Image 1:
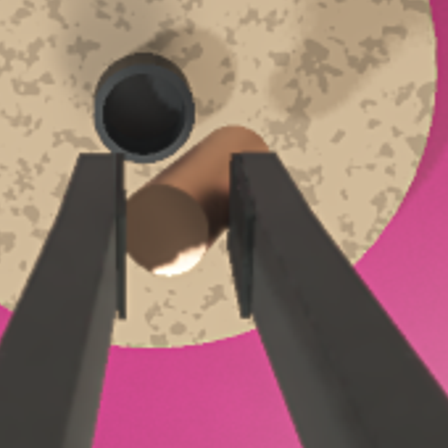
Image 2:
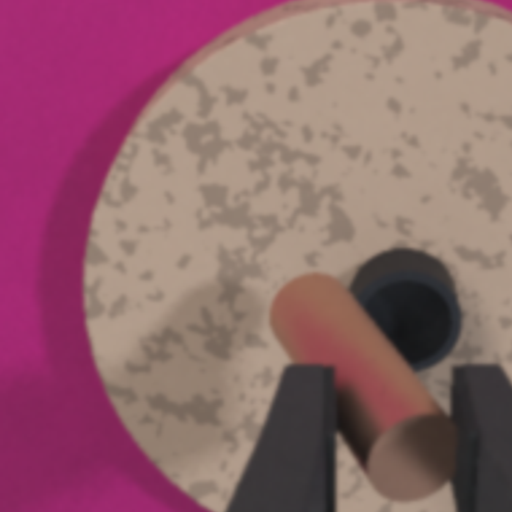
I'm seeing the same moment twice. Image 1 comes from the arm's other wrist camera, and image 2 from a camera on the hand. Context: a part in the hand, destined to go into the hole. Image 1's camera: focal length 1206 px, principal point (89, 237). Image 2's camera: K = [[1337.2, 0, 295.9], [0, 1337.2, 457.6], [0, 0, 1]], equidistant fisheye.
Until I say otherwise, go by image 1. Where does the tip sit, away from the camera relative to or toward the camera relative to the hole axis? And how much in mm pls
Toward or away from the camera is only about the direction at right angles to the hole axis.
8 mm away
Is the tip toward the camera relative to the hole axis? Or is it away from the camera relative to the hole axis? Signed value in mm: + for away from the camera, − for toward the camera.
+8
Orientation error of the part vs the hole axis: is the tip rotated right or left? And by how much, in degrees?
17 deg right
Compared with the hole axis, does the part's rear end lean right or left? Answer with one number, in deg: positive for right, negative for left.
-17
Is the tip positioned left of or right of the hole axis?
Right
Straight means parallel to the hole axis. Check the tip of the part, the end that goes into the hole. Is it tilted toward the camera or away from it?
Away from it
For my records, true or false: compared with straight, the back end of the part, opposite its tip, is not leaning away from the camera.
True
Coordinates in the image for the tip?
(234, 162)
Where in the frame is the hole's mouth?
(144, 114)
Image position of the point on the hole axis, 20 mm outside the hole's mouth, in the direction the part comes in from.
(147, 148)
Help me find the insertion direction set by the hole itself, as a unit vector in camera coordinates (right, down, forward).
[0.02, -0.34, 0.94]
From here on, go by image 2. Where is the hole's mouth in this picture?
(406, 323)
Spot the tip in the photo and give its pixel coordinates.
(310, 311)
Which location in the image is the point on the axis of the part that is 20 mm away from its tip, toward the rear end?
(360, 380)
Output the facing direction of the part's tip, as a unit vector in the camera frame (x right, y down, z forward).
[-0.30, -0.52, 0.80]
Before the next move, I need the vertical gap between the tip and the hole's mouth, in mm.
8
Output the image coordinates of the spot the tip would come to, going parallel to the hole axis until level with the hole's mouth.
(310, 287)
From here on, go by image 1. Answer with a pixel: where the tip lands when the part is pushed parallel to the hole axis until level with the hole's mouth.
(229, 148)
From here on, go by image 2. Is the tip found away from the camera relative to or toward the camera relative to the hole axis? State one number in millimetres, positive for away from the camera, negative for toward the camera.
-6
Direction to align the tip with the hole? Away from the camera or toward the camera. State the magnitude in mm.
6 mm away
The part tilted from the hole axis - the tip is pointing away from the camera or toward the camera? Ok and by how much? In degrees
4 deg toward
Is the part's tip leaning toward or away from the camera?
It's leaning toward the camera.
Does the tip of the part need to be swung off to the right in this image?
Yes.
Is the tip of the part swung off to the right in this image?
No.
